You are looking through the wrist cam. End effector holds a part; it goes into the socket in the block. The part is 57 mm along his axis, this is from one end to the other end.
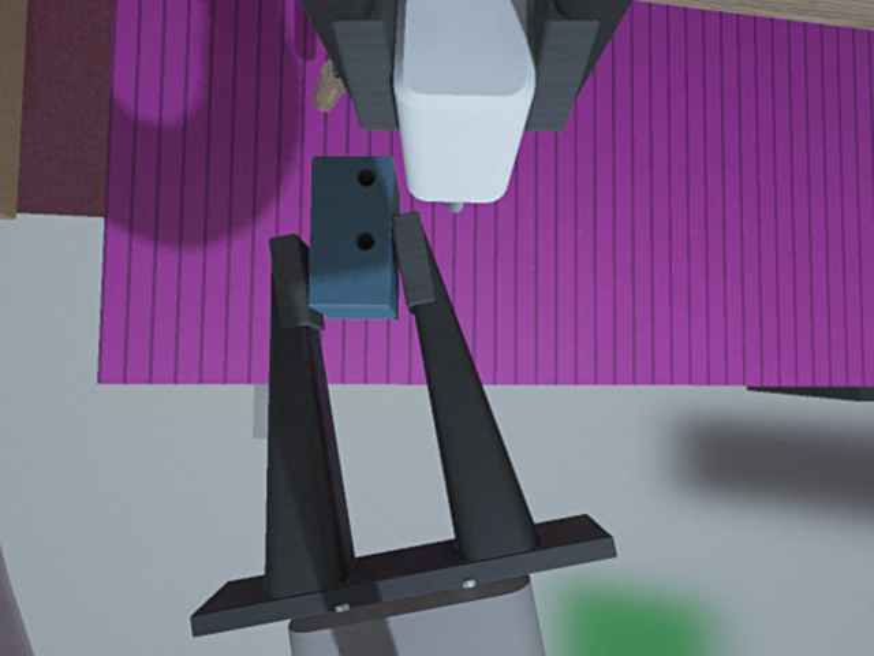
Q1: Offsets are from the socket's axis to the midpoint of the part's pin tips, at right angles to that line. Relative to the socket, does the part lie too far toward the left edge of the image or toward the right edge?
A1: It lies too far toward the right edge.
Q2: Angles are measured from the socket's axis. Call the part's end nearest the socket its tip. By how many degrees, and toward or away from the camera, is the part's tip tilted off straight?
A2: 5 degrees, toward the camera.
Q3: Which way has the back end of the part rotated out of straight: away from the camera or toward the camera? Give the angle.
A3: Away from the camera, 5°
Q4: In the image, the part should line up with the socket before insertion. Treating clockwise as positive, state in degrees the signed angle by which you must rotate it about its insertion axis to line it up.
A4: -2°
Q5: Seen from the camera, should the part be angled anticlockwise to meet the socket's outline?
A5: Yes
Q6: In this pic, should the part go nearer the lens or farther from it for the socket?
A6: Nearer
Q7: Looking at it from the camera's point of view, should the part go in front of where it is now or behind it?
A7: front
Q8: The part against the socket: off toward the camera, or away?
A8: away
